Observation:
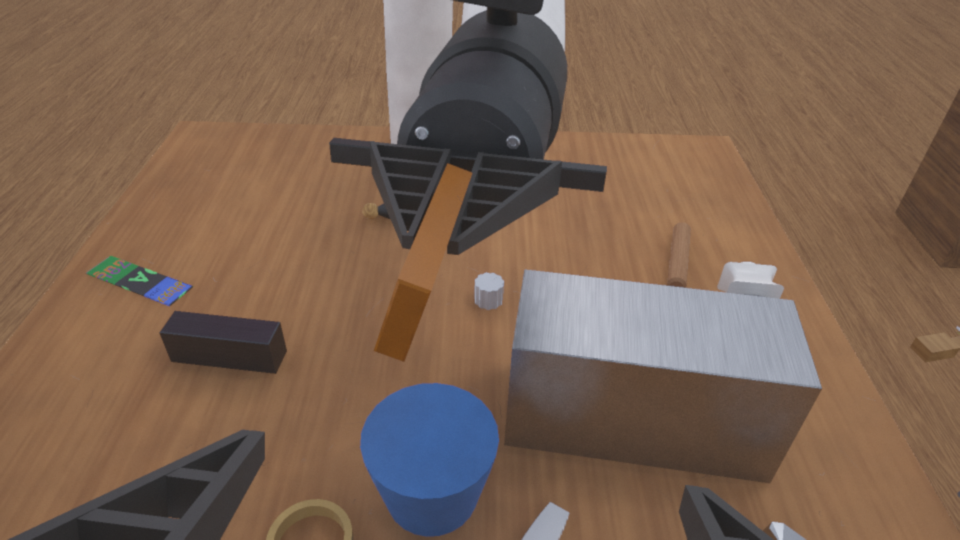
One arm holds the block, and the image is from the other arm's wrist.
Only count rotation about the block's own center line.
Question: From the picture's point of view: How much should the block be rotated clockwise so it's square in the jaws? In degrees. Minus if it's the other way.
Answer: -17
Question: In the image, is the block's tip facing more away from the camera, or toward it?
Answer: toward
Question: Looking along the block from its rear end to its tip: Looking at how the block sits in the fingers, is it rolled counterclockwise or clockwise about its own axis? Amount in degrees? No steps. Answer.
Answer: counterclockwise, 17°
